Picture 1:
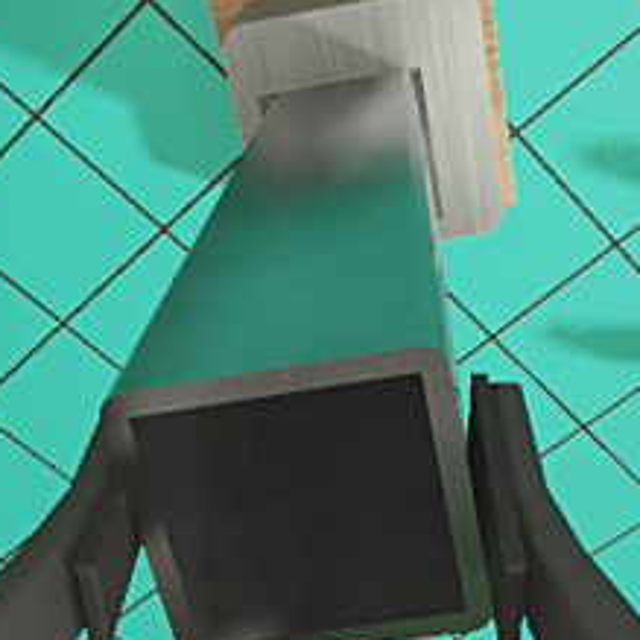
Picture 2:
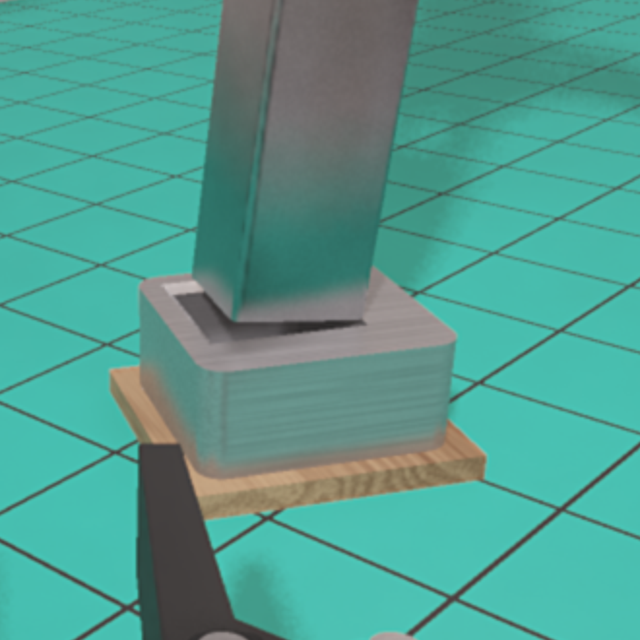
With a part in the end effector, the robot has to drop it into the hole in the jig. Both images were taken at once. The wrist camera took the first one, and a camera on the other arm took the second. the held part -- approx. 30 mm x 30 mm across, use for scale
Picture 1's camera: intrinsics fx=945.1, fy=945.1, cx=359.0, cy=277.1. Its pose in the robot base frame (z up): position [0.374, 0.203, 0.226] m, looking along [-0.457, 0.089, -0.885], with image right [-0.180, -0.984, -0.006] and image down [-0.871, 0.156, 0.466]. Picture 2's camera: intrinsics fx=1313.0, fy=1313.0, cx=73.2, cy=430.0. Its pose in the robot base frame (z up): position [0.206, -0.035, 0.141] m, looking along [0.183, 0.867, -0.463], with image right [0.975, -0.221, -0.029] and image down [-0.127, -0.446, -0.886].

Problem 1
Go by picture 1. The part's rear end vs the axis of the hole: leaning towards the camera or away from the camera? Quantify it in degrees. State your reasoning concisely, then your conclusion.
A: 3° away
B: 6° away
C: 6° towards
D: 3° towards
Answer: If it were straight, the part would be seen about 20° from end-on
It's seen about 14° from end-on
Its rear end leans 20 - 14 = 6° towards the camera, so its leading end points away from the camera
So: C
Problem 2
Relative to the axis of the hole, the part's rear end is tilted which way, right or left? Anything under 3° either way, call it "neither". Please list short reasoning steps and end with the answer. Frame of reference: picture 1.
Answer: Leading end at [354, 149]
50 mm back along its center line: [344, 224]
If it were straight, that would be at [351, 252]
The difference has a component of 8.0 px left
At about 5.95 px/mm, that's 8.0 / 5.95 = 1.3 mm
Its rear end leans asin(1.3 / 50) = 1° that way, so its leading end points right
So: neither
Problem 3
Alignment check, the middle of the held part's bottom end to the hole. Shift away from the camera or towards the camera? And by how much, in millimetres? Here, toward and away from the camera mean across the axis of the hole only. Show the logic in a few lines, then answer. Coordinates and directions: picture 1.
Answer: Picture 1: leading end at [354, 149], hole at [353, 159]
Picture 2: leading end at [274, 295], hole at [260, 304]
Let g be the gap along the axis, d the offset away from picture 1's camera, and s the offset to the right in picture 1
s ≈ 0.2 mm
In picture 1 it looks -2.1 mm out along the axis: 0.35 g + 0.94 d = -2.1
In picture 2 it looks 1.9 mm out along the axis: 0.93 g - 0.06 d - 0.37 s = 1.9
Solving: g = 1.9 mm, d = -3.0 mm
So: Away, 3.0 mm
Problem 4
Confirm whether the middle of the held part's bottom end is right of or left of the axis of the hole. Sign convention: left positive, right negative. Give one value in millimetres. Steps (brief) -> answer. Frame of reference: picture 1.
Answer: Leading end at [354, 149], hole at [353, 159]
Gap along the axis ≈ 1.9 mm
Pushed straight in, it lands at [354, 146]
Its miss has a component of 1.0 px right
Scale that way ≈ 4.58 px/mm
Offset = 1.0 / 4.58 = 0.2 mm
So: -0.2
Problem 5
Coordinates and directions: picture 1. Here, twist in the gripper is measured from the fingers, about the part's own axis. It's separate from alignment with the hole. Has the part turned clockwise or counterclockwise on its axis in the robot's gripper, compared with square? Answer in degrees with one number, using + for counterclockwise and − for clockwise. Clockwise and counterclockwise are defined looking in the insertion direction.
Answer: 10
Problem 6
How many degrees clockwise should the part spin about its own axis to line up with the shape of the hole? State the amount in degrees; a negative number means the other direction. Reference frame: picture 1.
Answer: 1
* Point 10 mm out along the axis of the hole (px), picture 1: [352, 176]
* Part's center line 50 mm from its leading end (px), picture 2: [308, 63]
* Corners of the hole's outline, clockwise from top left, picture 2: [172, 286], [301, 272], [355, 322], [215, 339]
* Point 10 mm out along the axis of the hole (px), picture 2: [262, 261]
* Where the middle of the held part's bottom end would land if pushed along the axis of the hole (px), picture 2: [274, 304]
